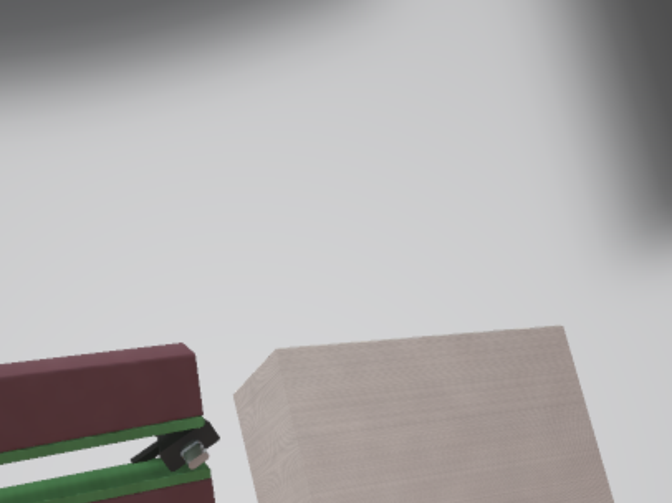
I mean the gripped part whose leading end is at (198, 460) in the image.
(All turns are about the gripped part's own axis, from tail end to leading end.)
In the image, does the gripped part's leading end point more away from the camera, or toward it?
toward
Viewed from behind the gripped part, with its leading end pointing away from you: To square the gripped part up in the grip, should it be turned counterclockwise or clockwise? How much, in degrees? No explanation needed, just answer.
26° counterclockwise
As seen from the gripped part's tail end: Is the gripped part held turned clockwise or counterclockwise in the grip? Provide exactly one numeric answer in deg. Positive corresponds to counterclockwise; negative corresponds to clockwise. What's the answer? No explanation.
-26
